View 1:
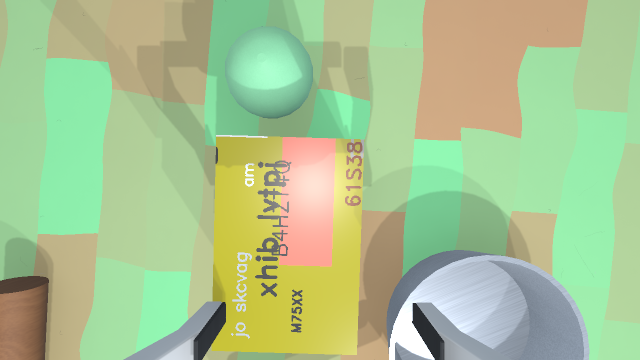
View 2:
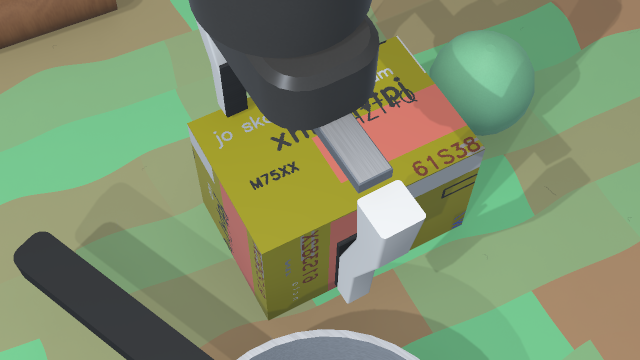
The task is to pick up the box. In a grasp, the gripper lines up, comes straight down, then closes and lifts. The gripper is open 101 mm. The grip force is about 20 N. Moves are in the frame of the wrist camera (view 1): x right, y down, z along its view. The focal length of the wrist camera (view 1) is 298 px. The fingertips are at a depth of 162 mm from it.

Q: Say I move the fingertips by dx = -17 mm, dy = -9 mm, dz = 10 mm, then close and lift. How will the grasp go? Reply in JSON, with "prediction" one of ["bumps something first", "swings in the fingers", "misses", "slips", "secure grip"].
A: {"prediction": "secure grip"}
